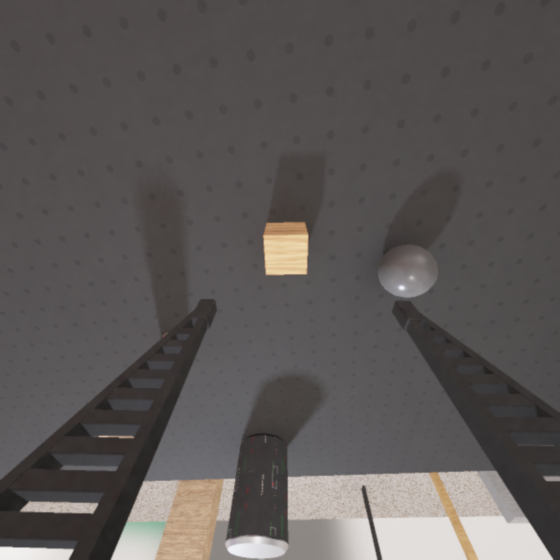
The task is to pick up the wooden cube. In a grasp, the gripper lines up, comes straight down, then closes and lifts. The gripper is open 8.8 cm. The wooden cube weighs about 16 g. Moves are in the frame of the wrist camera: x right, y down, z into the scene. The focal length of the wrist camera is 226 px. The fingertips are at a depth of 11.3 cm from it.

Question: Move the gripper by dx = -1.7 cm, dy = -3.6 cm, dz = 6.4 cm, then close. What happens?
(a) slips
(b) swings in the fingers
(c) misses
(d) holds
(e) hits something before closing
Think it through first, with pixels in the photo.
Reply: Open fingertips: [217, 250] and [330, 250]
Their height above the table: 1.3 cm
Way in: clear.
The fingers overlap it by 1.7 cm from their tips.
Width at the pads: 3.0 cm
Once gripped, the pads press on it head-on.
Weight: about 16 g
Center of mass: [285, 247], 0.3 cm horizontally from the middle of where it's gripped
The pads can hold that.
Answer: d

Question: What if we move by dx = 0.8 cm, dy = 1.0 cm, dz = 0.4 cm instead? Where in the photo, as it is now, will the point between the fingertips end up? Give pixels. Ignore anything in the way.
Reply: [319, 323]

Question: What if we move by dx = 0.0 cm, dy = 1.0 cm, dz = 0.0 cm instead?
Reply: [304, 326]

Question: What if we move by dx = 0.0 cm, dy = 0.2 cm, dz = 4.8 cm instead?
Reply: [296, 301]

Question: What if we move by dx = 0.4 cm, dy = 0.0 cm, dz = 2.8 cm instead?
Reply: [305, 300]
